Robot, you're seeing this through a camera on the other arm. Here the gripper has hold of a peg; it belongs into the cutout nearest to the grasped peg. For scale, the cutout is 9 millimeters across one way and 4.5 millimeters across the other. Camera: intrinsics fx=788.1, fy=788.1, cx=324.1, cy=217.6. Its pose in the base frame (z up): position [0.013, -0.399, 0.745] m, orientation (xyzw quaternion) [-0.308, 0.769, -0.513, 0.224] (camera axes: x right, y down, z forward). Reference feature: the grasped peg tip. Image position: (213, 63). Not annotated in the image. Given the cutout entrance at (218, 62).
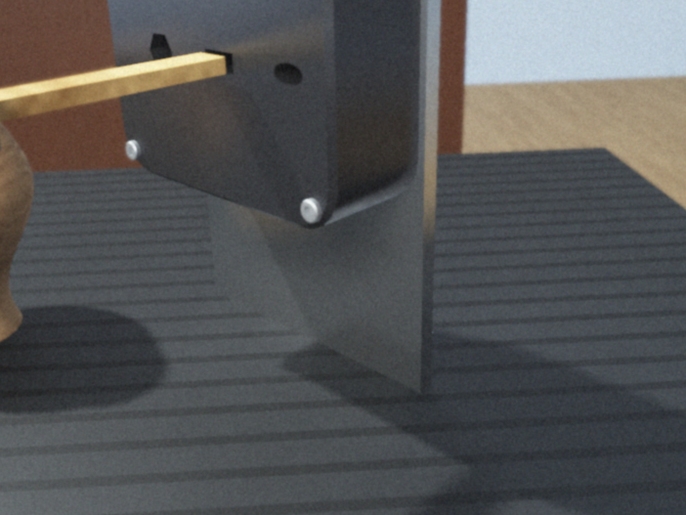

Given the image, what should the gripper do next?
It's lined up and straight, so slide it straight in.

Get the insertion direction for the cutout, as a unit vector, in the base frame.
[0.00, -1.00, 0.00]

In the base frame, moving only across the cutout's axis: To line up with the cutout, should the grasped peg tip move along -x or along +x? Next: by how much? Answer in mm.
0.0 mm

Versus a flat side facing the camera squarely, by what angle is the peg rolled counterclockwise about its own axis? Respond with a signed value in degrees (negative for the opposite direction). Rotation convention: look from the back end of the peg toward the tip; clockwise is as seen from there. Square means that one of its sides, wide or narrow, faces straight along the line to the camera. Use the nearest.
-13

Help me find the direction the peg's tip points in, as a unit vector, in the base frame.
[0.00, -1.00, 0.00]

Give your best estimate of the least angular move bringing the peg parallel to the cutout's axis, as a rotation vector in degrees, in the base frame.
[0, 0, 0]
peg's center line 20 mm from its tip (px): (127, 80)
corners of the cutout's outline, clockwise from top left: (204, 48), (232, 53), (233, 75), (206, 70)
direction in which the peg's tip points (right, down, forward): [0.70, -0.28, 0.65]
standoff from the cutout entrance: 1.5 mm
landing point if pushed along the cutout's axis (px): (219, 62)
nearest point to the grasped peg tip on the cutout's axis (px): (213, 63)
